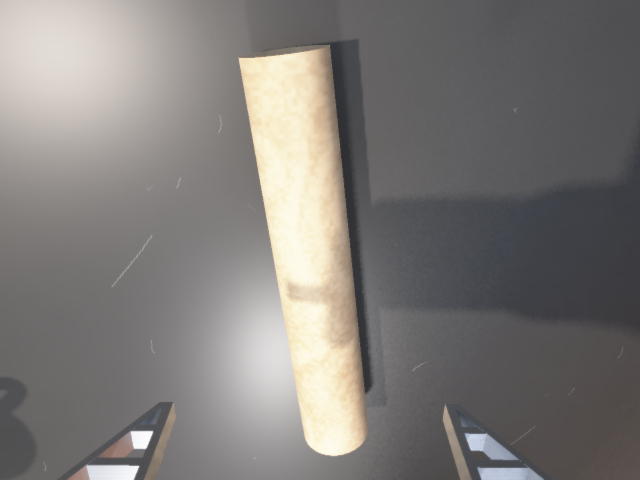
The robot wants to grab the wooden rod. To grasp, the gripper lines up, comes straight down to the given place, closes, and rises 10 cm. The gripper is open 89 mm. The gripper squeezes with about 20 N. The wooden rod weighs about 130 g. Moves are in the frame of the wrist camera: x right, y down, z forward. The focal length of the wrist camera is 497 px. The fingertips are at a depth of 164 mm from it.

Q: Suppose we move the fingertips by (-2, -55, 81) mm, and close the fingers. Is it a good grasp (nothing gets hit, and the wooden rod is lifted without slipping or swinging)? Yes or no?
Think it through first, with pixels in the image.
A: Open fingertips: (218, 240) and (398, 243)
Their height above the table: 10 mm
Way in: clear.
The fingers overlap it by 27 mm from their tips.
Width at the pads: 37 mm
Once gripped, the pads press on it about 10° from head-on.
Weight: about 130 g
Center of mass: (314, 273), 13 mm horizontally from the middle of where it's gripped
The pads can hold that.
Answer: Yes
